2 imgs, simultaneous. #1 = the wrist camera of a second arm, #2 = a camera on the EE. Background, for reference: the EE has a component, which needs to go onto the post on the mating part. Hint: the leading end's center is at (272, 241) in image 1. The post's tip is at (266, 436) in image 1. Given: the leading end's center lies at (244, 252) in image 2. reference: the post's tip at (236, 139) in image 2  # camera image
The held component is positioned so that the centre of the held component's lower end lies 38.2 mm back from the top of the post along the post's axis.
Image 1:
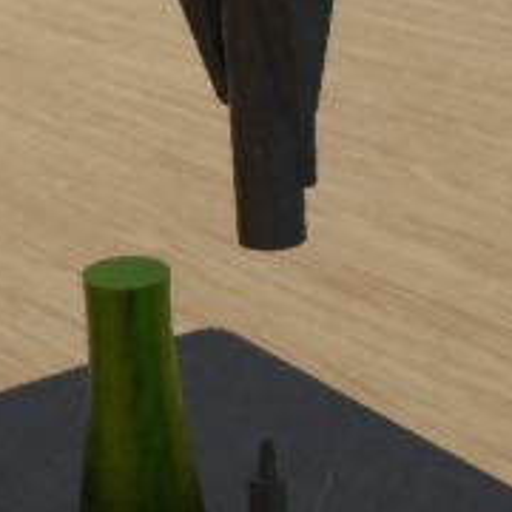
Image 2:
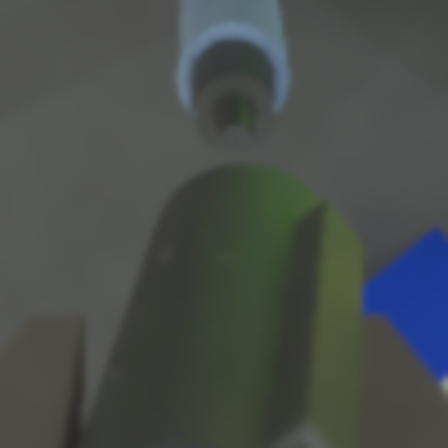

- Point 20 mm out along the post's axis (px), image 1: (264, 339)
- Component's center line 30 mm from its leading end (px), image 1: (262, 71)
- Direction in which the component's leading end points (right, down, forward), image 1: [0.04, 0.92, 0.38]
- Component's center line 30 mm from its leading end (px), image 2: (212, 411)
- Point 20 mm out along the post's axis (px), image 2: (240, 209)
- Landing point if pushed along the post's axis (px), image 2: (236, 109)
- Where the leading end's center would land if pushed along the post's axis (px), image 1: (276, 431)
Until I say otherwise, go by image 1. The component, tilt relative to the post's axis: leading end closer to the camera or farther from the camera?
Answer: Closer
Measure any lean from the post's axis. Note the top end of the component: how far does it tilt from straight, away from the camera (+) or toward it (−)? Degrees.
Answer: 4°
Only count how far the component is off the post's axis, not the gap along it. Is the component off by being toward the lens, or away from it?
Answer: Away from the lens, 2 mm.
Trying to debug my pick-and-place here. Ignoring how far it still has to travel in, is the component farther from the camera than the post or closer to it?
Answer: Farther
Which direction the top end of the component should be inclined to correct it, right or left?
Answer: It should be inclined to the right.
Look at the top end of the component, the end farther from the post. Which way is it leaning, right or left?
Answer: Left
